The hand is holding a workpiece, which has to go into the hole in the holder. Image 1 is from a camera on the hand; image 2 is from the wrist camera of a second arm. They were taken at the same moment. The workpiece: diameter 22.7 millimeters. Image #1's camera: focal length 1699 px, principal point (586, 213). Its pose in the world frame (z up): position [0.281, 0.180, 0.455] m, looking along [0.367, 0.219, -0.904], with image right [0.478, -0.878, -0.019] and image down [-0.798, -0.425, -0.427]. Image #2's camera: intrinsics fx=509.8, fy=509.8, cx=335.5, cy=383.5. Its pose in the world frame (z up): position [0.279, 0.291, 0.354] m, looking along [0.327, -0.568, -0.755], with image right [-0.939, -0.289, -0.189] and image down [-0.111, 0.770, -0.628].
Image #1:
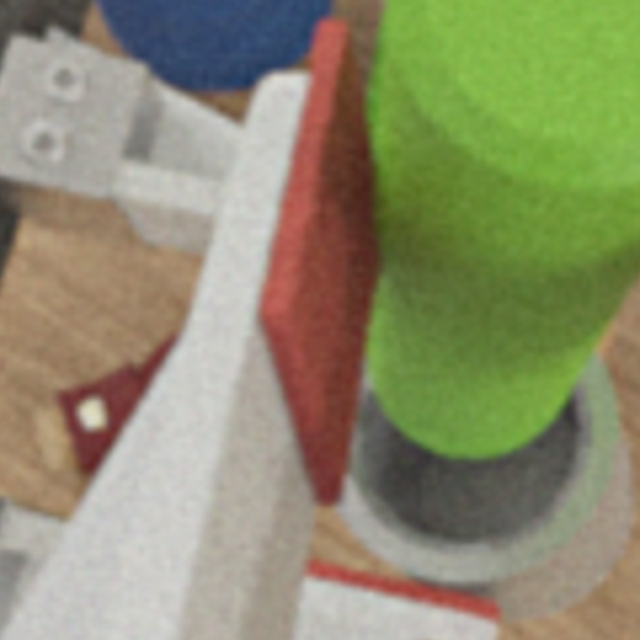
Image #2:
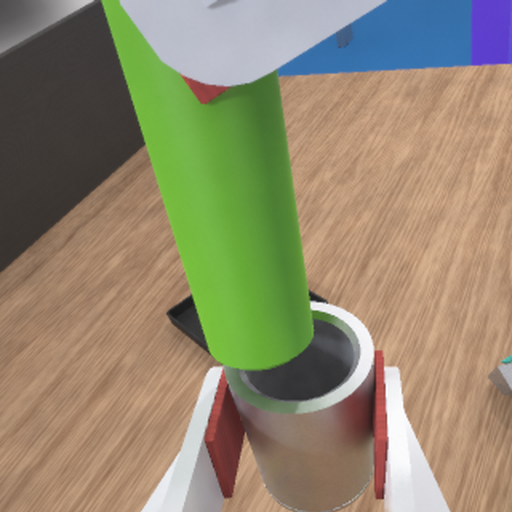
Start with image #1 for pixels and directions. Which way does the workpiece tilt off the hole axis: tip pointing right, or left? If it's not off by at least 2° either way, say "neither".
left

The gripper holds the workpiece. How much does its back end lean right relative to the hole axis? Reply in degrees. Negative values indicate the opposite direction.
11.2

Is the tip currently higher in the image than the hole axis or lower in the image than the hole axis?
higher

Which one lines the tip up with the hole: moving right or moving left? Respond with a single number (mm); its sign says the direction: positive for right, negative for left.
-1

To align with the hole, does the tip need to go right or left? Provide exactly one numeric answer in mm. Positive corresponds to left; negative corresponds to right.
1
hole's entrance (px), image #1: (467, 429)
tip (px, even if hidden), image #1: (470, 358)
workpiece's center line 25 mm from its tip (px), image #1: (488, 301)
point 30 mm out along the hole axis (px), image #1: (427, 368)
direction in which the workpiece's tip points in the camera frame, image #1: [-0.13, 0.30, 0.94]
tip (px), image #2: (263, 343)
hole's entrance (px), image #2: (298, 352)
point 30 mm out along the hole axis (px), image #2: (278, 239)
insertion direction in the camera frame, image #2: [0.06, 0.62, 0.78]
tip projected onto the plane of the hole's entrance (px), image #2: (266, 356)
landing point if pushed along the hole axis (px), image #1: (474, 366)
